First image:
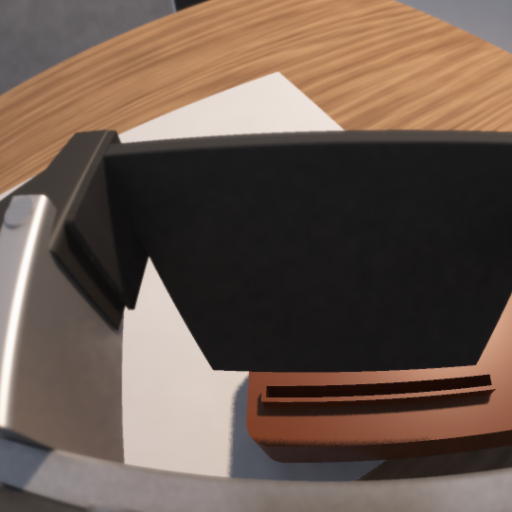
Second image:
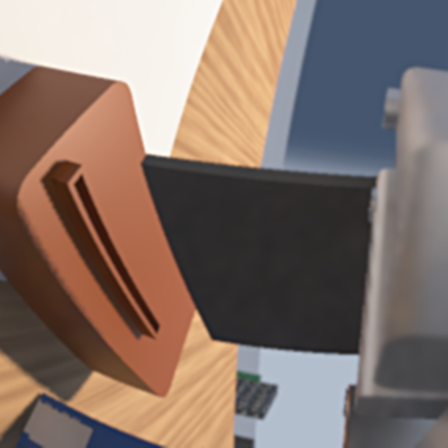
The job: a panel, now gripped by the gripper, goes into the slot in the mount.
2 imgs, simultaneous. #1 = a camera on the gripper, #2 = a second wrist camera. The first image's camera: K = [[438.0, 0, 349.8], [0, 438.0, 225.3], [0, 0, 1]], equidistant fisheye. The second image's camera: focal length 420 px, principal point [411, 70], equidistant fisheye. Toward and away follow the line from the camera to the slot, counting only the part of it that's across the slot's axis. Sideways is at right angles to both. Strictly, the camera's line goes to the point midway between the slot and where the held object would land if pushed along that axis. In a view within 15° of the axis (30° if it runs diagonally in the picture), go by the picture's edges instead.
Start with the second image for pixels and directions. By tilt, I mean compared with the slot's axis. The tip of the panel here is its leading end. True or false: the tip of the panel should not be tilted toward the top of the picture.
False

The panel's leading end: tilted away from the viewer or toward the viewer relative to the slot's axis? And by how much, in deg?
Toward, 1°

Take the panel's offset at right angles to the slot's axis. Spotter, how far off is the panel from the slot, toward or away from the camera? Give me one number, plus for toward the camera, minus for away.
+10 mm

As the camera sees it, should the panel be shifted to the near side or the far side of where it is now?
the far side

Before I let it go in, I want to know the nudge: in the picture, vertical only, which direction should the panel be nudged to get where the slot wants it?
Down

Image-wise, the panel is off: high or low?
High

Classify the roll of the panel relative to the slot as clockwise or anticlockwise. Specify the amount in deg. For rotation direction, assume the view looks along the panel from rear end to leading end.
Clockwise, 1°

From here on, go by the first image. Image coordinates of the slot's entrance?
[381, 389]

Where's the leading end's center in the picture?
[344, 367]

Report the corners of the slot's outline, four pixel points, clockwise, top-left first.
[266, 385], [489, 374], [491, 385], [265, 397]

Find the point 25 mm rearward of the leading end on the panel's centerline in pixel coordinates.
[341, 312]

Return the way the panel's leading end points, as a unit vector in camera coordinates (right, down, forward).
[0.01, 0.69, 0.72]

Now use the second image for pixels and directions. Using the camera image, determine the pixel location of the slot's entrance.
[123, 272]

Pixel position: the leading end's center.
[182, 270]

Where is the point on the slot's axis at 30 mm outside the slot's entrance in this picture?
[230, 302]

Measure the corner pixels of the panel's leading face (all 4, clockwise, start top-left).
[146, 152], [213, 331], [211, 340], [139, 163]

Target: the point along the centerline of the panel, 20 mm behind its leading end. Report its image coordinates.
[268, 283]

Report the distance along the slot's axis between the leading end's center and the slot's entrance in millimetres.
20 mm

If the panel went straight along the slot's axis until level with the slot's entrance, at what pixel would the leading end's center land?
[108, 248]

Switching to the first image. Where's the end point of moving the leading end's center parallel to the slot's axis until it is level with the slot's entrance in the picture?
[343, 392]
